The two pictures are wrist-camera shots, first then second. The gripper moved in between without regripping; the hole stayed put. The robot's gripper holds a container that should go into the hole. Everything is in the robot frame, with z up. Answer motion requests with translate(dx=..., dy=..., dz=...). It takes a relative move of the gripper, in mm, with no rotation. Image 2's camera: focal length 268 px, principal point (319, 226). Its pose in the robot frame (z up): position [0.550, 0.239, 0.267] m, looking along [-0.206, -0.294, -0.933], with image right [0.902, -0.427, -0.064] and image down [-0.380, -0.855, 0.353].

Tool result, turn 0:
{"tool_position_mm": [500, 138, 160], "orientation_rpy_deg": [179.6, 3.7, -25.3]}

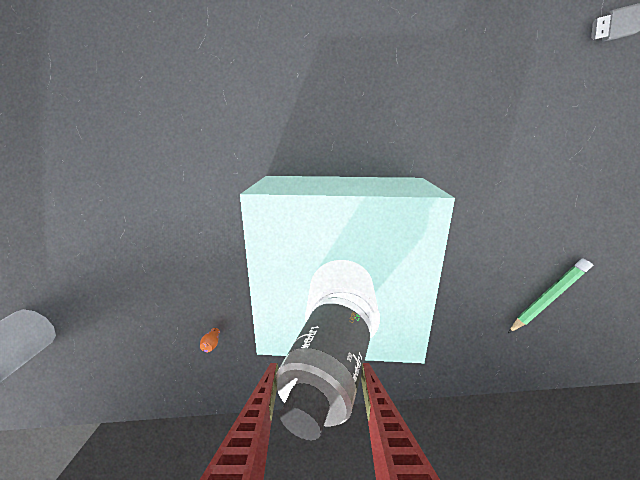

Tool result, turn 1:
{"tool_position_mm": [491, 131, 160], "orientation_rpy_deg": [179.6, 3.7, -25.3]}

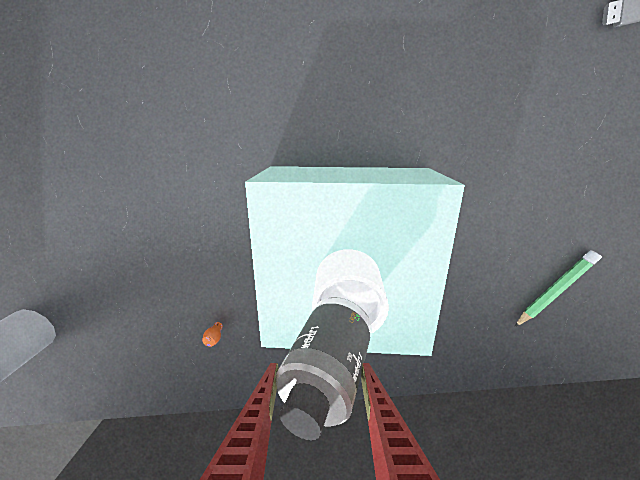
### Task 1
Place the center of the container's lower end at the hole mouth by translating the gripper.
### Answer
translate(dx=7, dy=2, dz=-7)

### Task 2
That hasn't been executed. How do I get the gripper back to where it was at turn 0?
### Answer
translate(dx=9, dy=7, dz=0)

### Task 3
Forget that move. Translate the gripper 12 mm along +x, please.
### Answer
translate(dx=12, dy=0, dz=0)
